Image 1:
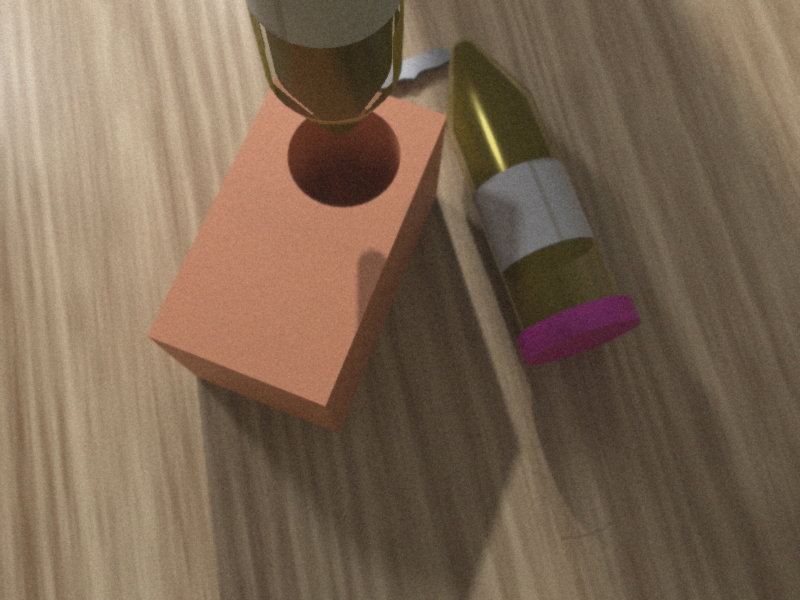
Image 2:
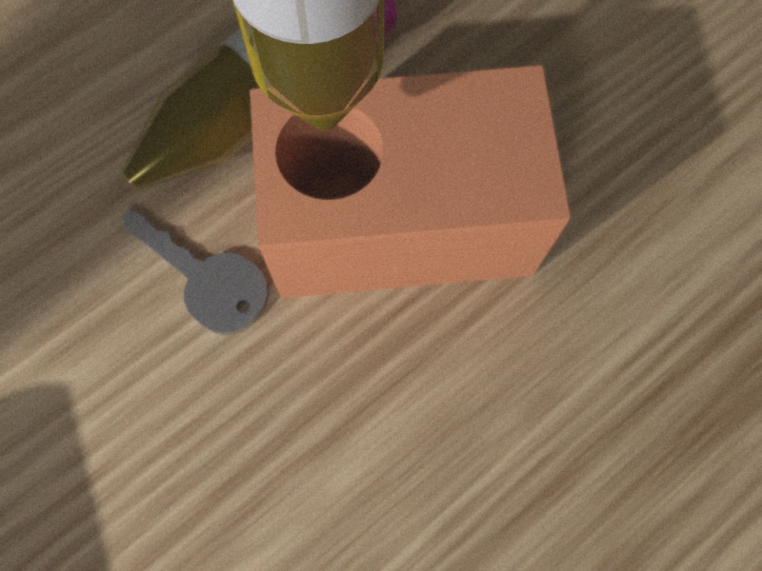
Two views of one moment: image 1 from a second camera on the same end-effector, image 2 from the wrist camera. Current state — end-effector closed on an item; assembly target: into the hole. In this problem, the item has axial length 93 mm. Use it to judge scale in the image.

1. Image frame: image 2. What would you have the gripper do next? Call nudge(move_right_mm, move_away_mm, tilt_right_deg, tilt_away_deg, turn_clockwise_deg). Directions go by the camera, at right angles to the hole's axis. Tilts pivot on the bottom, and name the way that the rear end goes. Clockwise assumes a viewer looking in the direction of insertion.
nudge(0.0, -0.1, 0, 0, 0)
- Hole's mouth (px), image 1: (344, 155)
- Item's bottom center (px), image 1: (340, 121)
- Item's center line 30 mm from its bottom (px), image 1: (330, 37)
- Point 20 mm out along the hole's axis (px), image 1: (338, 111)
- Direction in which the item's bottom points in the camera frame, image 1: [-0.02, 0.28, 0.96]
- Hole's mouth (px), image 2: (329, 150)
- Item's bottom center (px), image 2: (325, 117)
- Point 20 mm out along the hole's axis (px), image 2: (323, 108)
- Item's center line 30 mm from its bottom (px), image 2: (314, 35)
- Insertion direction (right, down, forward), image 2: [-0.01, 0.29, 0.96]
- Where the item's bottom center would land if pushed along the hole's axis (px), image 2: (329, 149)
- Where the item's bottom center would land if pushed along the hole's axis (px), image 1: (344, 155)
